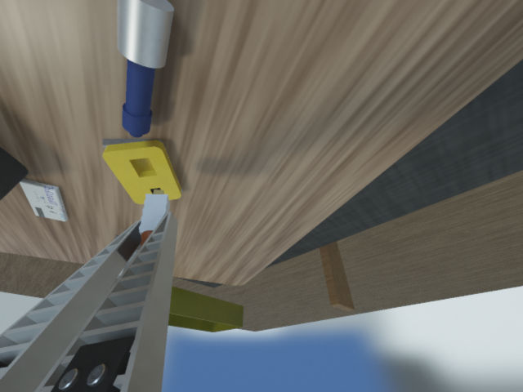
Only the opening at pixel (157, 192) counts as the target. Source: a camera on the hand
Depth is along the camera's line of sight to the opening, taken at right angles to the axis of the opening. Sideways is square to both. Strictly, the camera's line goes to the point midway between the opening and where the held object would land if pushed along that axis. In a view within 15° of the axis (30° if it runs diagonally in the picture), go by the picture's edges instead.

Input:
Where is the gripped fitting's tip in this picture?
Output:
(159, 193)
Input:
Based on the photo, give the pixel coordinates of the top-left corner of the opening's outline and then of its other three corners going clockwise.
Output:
(150, 189), (159, 187), (164, 195), (154, 197)
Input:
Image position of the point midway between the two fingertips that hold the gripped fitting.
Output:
(157, 221)
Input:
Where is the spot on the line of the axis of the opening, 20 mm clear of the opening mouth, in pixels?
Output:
(154, 214)
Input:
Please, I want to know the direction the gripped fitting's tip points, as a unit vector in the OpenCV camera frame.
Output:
[-0.14, -0.83, 0.55]
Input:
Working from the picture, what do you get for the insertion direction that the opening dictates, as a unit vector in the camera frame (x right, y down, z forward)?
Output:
[-0.21, -0.74, 0.63]
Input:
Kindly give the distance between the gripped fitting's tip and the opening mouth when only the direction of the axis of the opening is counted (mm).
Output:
15.7
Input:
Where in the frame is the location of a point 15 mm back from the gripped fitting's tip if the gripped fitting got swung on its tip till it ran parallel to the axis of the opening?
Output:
(157, 211)
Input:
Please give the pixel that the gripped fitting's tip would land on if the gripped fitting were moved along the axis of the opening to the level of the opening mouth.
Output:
(161, 176)
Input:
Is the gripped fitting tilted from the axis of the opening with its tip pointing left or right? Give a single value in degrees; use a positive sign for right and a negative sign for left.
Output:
0.8
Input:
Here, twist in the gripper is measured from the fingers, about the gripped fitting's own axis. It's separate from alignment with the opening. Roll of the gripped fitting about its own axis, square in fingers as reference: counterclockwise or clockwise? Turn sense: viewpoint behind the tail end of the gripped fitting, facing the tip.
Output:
Clockwise
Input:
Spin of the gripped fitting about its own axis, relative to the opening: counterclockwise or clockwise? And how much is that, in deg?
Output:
Hard to tell from this view: probably between 40.0° clockwise and 7.0° clockwise. A closer look or another angle would help.
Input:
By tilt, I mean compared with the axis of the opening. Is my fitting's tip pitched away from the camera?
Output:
No.
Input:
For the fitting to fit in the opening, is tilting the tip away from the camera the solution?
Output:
Yes
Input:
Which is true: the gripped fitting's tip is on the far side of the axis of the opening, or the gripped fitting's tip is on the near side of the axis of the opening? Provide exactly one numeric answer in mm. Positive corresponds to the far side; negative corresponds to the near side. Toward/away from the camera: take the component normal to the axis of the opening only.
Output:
-17.1
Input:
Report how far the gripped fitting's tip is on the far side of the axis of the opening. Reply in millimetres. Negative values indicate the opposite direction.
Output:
-17.1
